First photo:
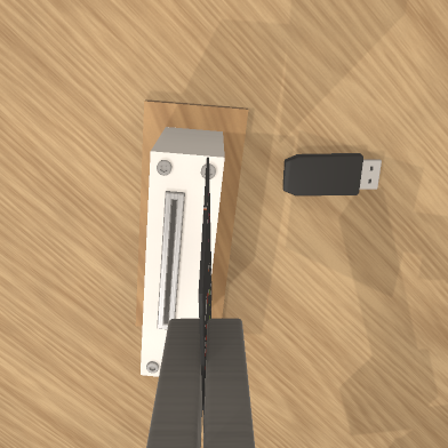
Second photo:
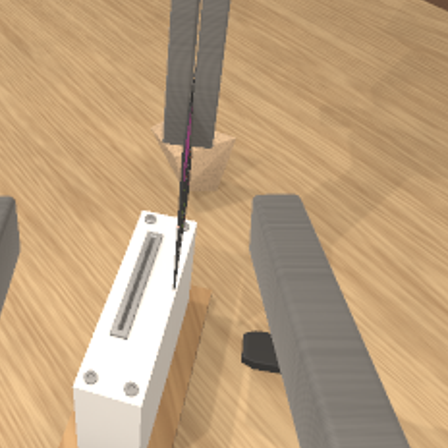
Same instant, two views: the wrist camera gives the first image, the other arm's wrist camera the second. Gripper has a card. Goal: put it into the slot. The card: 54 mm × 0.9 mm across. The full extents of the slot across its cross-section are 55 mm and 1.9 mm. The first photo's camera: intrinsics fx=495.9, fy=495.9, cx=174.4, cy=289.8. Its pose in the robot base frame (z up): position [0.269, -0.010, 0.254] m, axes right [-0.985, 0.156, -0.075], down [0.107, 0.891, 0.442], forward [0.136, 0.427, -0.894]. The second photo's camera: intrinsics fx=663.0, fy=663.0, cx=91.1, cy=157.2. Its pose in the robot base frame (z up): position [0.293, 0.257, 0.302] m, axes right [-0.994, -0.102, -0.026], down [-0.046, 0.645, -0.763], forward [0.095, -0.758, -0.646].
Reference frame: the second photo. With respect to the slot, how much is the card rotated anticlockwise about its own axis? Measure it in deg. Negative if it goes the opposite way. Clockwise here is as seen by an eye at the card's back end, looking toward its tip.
7
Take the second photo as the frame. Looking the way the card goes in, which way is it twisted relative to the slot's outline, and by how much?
Counterclockwise, 7°
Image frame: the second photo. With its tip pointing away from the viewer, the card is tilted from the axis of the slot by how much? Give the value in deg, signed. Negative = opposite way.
6
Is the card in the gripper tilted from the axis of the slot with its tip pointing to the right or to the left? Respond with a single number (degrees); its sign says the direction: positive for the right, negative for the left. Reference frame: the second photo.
1
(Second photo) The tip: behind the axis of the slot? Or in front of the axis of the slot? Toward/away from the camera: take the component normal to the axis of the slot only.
Behind
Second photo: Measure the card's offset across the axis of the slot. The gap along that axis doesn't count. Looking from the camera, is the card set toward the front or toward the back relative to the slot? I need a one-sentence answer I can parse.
It is set toward the back.
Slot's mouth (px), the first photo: [169, 266]
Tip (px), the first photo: [209, 228]
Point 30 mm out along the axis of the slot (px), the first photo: [162, 300]
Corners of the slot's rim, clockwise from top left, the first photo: [171, 201], [176, 201], [167, 323], [163, 323]
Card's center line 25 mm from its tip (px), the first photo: [208, 262]
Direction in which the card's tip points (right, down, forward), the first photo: [0.07, -0.54, 0.84]
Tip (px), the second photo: [181, 239]
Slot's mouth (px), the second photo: [138, 279]
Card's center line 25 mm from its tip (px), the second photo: [183, 204]
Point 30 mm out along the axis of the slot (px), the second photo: [139, 233]
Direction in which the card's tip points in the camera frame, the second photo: [0.05, 0.69, 0.72]
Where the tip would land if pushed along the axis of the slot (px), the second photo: [180, 253]
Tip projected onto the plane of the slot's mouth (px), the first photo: [209, 221]
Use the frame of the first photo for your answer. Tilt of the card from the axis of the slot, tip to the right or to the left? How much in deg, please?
1 degree left
